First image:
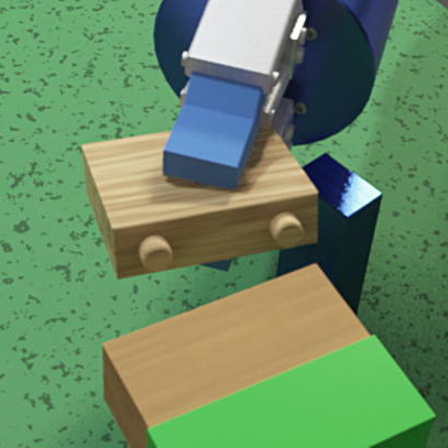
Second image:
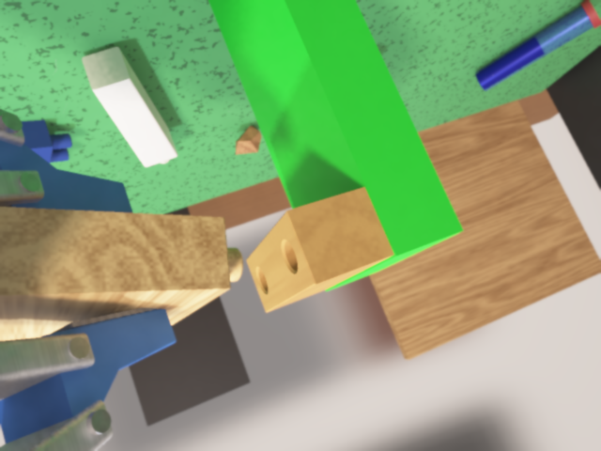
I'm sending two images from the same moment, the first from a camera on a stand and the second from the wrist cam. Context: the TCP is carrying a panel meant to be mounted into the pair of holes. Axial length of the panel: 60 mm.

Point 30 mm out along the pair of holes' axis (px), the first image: [162, 253]
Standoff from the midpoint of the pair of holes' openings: 24.8 mm
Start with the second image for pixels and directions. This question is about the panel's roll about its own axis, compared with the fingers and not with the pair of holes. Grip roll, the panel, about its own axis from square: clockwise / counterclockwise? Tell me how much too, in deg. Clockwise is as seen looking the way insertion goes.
Clockwise, 1.0°
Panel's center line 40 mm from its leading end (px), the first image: [191, 182]
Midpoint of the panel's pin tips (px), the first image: [225, 248]
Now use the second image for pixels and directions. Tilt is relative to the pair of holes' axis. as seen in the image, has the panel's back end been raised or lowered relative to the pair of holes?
it's been raised.
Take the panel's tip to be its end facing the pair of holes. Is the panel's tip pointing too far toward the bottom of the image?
Yes
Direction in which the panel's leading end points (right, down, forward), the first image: [0.31, 0.47, -0.83]
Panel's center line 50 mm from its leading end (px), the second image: [20, 286]
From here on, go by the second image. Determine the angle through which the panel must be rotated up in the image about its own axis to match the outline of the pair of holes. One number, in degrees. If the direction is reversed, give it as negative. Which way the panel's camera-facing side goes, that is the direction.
-0.6
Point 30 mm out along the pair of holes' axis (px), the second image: [192, 298]
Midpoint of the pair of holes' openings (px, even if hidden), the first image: [210, 329]
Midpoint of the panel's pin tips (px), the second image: [213, 281]
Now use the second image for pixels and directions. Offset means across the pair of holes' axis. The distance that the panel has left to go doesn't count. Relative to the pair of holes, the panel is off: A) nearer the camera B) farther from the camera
A
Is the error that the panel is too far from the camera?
No
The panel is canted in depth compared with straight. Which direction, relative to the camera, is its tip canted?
Away from the camera
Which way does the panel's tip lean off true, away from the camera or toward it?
Away
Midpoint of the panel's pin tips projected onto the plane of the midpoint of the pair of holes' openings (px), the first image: [267, 308]
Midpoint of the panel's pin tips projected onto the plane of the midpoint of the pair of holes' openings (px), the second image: [286, 256]
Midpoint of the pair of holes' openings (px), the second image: [274, 269]
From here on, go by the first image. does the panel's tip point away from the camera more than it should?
no
